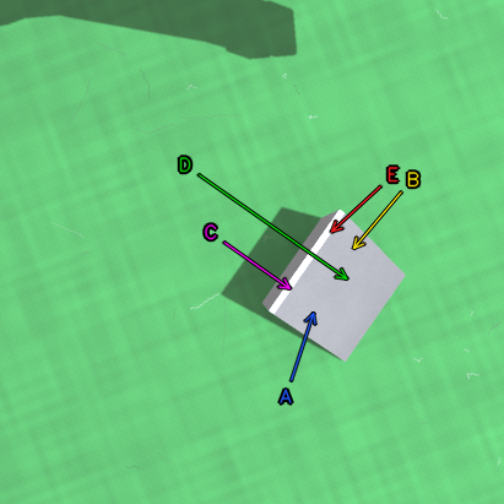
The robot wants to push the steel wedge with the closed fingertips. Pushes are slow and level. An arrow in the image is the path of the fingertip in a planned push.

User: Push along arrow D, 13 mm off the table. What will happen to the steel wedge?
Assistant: It slides, and turns clockwise by about 45° (seen from above).
